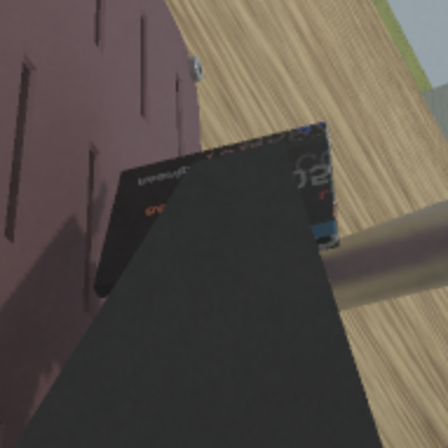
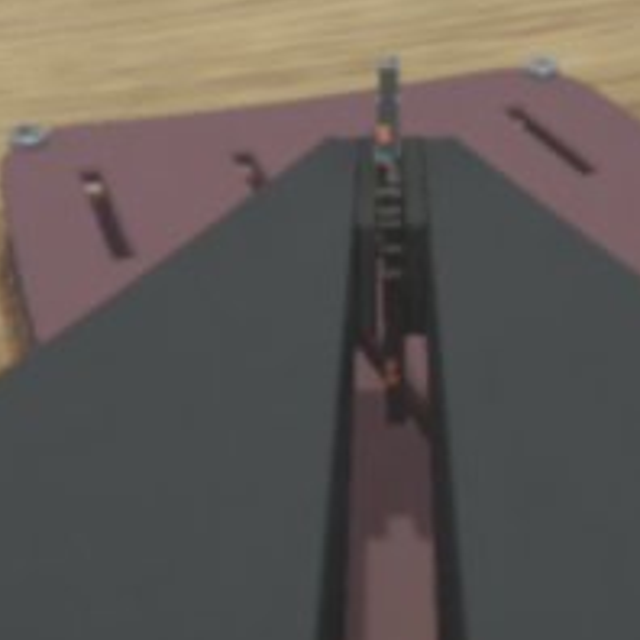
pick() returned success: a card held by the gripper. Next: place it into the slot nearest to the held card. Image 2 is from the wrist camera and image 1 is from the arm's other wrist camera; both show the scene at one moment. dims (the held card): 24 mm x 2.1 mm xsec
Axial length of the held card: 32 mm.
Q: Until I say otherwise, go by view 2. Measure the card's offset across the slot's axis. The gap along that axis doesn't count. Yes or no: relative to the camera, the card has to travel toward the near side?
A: No

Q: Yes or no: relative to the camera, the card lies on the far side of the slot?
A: No

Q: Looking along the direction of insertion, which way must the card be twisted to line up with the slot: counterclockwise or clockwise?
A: counterclockwise

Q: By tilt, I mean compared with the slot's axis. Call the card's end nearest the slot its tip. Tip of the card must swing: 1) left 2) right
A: 1

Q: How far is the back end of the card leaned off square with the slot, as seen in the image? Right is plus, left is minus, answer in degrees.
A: -3.1°

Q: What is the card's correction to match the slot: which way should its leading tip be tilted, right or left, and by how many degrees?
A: Left, 3.1 degrees
